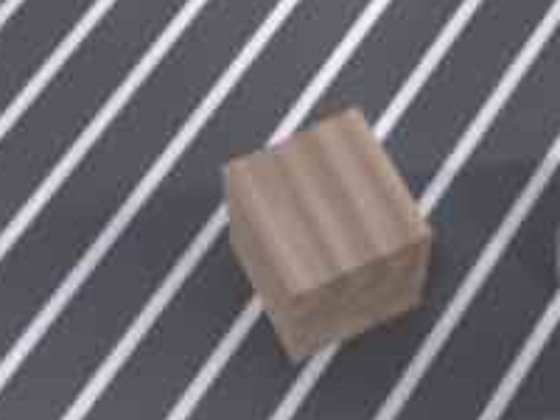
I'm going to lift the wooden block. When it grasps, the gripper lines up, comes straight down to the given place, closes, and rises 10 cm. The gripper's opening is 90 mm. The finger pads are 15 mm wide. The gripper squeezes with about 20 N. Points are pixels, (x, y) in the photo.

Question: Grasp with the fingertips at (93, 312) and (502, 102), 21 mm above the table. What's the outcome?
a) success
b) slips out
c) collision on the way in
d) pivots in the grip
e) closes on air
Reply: a
